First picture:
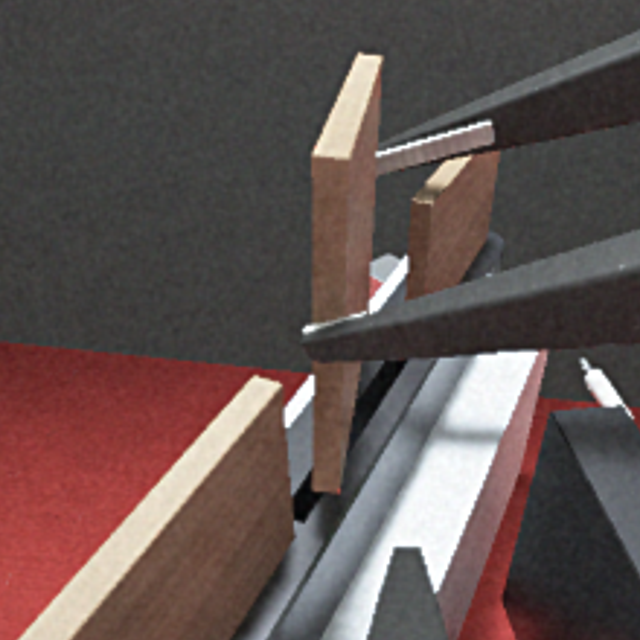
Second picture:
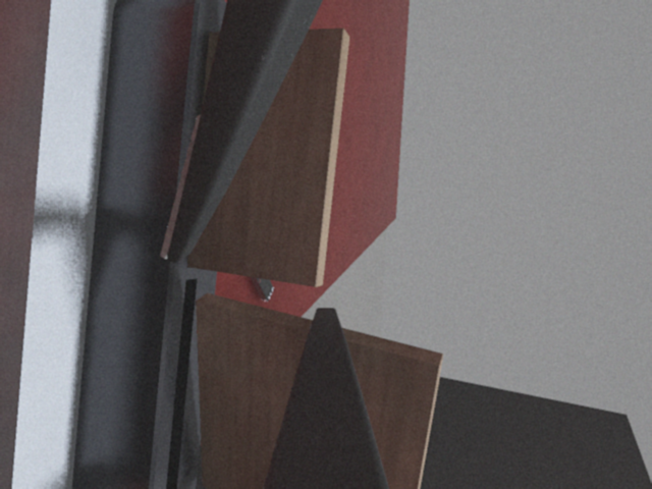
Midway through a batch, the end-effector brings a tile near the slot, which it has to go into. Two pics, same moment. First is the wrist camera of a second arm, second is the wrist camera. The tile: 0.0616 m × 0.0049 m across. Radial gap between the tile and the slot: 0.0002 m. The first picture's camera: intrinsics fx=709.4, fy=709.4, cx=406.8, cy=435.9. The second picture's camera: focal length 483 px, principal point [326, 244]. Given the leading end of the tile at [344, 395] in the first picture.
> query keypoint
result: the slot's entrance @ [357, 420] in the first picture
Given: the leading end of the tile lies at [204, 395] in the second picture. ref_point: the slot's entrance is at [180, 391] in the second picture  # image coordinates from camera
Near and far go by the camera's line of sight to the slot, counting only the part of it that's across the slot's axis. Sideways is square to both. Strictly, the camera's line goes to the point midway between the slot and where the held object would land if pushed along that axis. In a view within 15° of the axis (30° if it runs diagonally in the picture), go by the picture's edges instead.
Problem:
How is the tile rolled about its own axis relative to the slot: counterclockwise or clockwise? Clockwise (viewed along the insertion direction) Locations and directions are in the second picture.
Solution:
Counterclockwise
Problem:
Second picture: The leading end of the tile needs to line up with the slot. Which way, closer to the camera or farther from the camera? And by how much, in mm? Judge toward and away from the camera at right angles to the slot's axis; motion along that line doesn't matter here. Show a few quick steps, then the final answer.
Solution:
The second picture: leading end at [204, 395], slot at [180, 391]
The first picture: leading end at [344, 395], slot at [357, 420]
Let g be the gap along the axis, d the offset away from the second picture's camera, and s the offset downward in the second picture
s ≈ -0.3 mm
In the second picture it looks 6.4 mm out along the axis: 0.85 g + 0.53 d = 6.4
In the first picture it looks -2.7 mm across the axis (right is positive): -0.68 d + 0.74 s = -2.7
Solving: g = 5.3 mm, d = 3.6 mm
So: Closer, 3.6 mm
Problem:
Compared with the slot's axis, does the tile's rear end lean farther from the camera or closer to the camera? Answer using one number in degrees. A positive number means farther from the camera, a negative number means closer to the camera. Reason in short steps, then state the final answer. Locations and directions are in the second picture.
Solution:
If it were straight, the tile would be seen about 61° from end-on
It's seen about 63° from end-on
Its rear end leans 63 - 61 = 2° farther from the camera, so its leading end points closer to the camera
So: +2
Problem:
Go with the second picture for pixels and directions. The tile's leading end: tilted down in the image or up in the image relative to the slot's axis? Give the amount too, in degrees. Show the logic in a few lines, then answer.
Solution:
Leading end at [204, 395]
50 mm back along its center line: [377, 454]
If it were straight, that would be at [380, 440]
The difference has a component of 14.2 px down in the image
At about 4.4 px/mm, that's 14.2 / 4.4 = 3.2 mm
Its rear end leans asin(3.2 / 50) = 4° that way, so its leading end points up in the image
So: Up, 4°
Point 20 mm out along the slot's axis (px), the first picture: [358, 347]
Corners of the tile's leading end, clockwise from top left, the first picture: [348, 322], [368, 324], [339, 493], [313, 491]
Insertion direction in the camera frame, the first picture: [-0.06, 0.73, 0.68]
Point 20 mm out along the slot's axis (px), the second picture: [245, 407]
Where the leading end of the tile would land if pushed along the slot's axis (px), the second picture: [188, 391]
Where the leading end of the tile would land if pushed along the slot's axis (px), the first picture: [344, 413]
